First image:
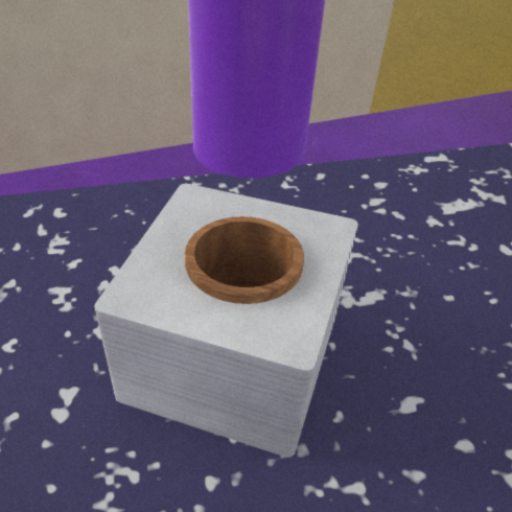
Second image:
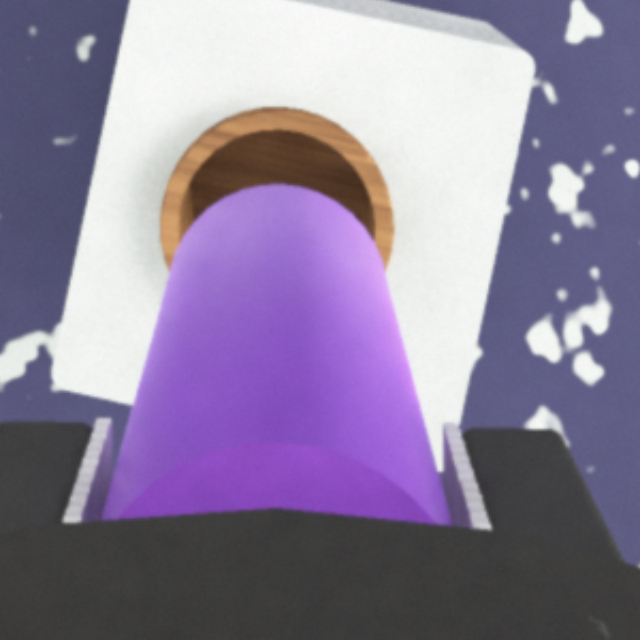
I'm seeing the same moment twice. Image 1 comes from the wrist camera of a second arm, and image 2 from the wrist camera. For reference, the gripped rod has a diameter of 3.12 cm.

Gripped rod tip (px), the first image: [249, 146]
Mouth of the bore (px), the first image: [244, 252]
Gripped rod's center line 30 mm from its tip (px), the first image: [254, 33]
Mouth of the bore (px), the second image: [276, 228]
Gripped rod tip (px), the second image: [277, 294]
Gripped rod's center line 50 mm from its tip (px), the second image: [276, 422]
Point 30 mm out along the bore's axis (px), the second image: [275, 276]
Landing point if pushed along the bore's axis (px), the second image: [279, 229]
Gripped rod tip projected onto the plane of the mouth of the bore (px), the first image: [243, 251]
